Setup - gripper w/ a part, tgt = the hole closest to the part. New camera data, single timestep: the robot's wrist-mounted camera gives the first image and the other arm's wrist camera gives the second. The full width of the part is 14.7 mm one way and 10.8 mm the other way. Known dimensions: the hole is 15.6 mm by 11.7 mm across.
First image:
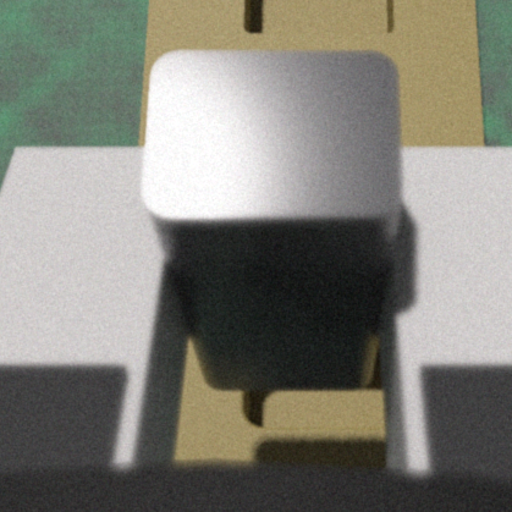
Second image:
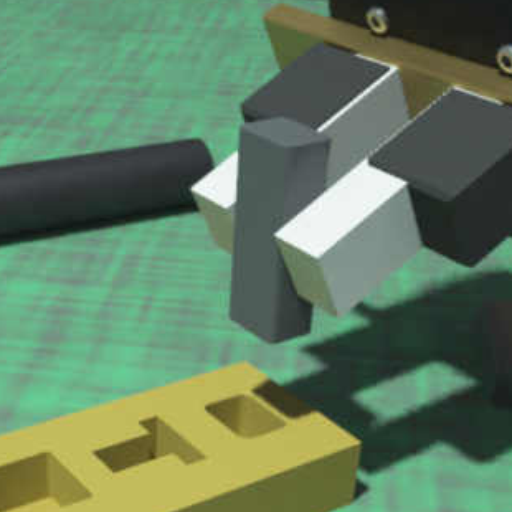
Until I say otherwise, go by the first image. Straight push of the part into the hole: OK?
No. Move the part 2.7 mm right and 2.2 mm up in the image. Then guide it straight in.
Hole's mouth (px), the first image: (318, 371)
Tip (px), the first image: (287, 329)
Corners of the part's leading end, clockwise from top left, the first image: (206, 271), (370, 271), (373, 390), (201, 390)
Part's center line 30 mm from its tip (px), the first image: (277, 186)
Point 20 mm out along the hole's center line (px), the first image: (318, 312)
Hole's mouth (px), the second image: (245, 415)
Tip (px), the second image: (269, 324)
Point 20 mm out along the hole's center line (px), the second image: (251, 329)
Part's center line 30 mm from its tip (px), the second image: (281, 174)
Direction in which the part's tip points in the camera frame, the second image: [-0.02, 0.82, 0.58]
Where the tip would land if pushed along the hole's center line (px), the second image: (261, 418)
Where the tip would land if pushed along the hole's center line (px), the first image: (292, 391)
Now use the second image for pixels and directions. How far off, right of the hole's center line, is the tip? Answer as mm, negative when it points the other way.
3.4
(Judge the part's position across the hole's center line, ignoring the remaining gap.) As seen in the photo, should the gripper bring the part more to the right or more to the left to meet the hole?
It should bring it more to the left.
